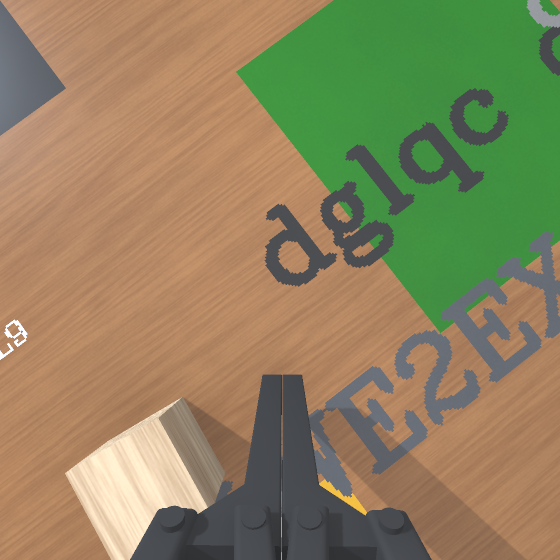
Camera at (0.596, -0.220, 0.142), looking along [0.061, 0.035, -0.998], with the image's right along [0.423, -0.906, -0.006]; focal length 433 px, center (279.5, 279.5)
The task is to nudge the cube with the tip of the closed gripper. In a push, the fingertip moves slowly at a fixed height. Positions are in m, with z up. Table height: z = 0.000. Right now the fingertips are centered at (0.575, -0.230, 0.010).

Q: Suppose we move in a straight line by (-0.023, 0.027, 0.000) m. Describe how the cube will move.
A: It slides, and turns counterclockwise by about 15° (seen from above).

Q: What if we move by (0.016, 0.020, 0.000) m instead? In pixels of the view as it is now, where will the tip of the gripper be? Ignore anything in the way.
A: (244, 312)

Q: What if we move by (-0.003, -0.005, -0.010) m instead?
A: (290, 397)

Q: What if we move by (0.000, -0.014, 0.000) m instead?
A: (323, 407)

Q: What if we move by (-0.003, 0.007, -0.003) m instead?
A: (258, 386)
